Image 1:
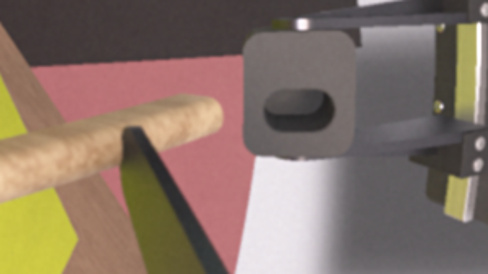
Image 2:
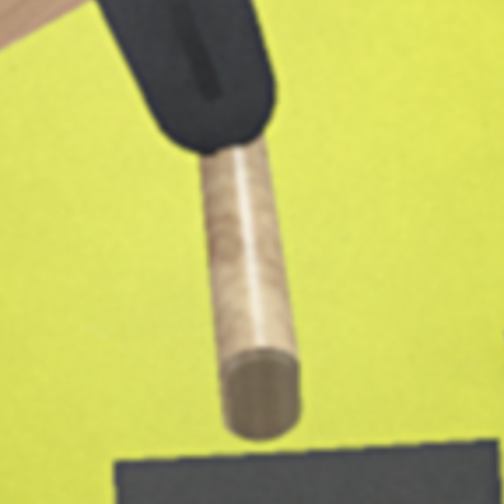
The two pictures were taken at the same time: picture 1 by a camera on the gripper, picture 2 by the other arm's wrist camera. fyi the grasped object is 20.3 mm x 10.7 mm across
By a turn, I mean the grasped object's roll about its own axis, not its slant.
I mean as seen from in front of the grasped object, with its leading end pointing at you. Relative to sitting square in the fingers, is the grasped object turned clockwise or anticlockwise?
Clockwise
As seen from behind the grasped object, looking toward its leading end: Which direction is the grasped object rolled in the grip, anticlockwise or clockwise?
Anticlockwise
